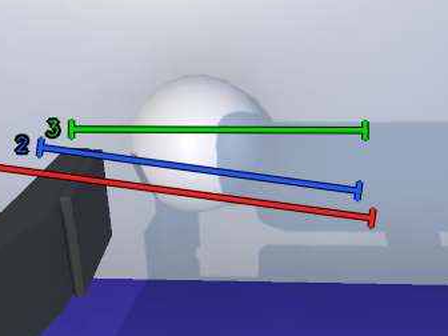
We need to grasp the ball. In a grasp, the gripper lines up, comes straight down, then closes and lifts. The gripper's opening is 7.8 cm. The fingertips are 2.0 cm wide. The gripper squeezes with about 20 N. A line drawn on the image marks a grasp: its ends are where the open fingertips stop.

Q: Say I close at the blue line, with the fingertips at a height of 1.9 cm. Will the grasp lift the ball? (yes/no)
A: yes
